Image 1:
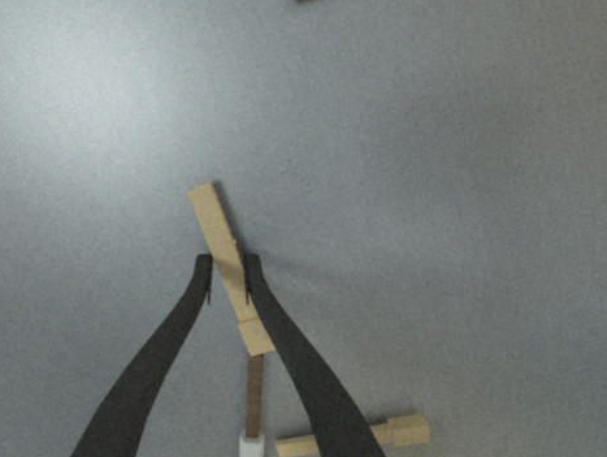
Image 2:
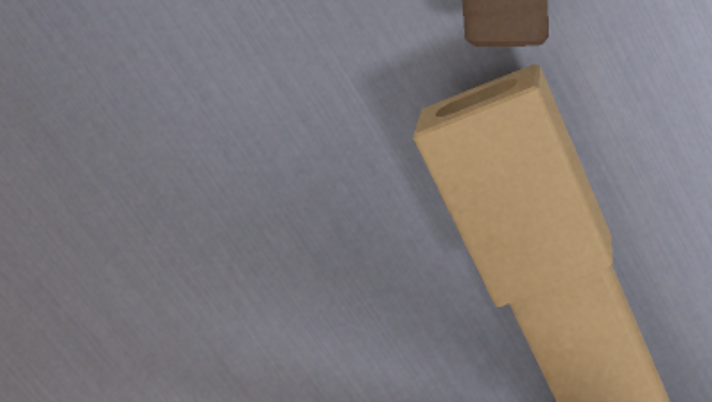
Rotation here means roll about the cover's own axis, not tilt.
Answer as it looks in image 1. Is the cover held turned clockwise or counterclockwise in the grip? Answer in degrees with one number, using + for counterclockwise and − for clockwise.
-4
